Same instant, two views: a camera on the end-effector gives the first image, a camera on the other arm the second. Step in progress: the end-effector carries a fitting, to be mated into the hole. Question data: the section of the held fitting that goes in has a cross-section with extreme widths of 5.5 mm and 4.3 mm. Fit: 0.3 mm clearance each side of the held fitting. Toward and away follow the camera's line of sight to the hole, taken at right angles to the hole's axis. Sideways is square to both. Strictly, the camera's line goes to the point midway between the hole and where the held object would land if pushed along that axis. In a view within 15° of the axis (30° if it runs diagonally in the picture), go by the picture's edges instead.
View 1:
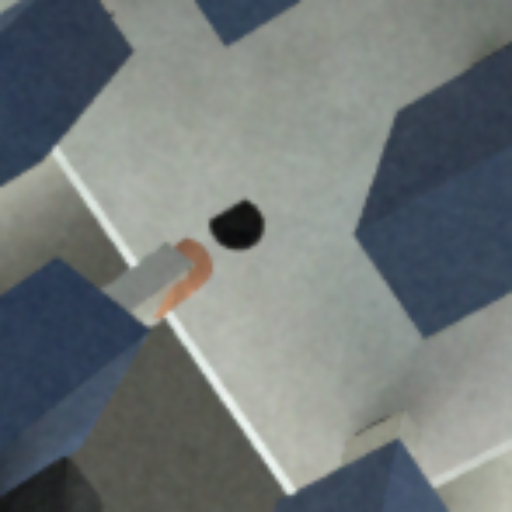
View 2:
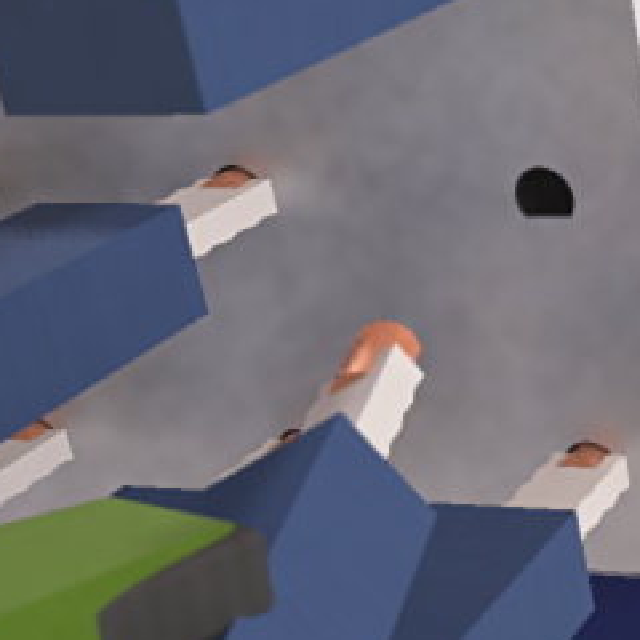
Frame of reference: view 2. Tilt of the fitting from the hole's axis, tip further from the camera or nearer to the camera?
further
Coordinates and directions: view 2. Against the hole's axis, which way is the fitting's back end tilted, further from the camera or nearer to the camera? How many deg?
nearer, 8°
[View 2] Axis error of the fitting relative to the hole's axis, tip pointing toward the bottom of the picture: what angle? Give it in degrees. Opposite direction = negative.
-14
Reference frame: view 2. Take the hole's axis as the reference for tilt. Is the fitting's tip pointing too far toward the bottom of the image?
No
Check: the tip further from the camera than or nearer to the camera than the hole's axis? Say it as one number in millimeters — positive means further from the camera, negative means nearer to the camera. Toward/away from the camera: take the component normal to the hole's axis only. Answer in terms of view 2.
4.7
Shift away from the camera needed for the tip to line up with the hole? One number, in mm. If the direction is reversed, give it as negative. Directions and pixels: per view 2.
-4.7
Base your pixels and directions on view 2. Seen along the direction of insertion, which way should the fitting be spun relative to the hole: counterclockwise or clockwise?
It should be spun clockwise.
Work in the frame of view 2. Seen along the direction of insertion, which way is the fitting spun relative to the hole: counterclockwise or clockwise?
It's spun counterclockwise.
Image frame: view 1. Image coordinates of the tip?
(188, 262)
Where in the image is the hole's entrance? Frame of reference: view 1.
(236, 224)
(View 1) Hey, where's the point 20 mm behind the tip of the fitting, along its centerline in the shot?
(92, 335)
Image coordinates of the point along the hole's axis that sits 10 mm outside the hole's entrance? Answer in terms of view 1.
(221, 253)
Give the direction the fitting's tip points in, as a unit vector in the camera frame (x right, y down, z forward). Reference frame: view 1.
[0.51, -0.29, 0.81]
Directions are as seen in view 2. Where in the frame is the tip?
(389, 347)
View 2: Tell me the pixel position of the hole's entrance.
(544, 198)
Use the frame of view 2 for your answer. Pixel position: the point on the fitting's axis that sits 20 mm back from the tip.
(326, 476)
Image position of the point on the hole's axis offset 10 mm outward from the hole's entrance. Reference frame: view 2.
(498, 232)
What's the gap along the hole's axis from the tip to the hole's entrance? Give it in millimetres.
27.2 mm
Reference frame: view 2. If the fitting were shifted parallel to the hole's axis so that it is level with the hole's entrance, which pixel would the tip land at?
(528, 240)
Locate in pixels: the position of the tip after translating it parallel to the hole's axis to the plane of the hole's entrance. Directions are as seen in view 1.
(233, 180)
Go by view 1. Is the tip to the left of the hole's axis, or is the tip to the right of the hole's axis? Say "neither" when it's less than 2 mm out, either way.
left
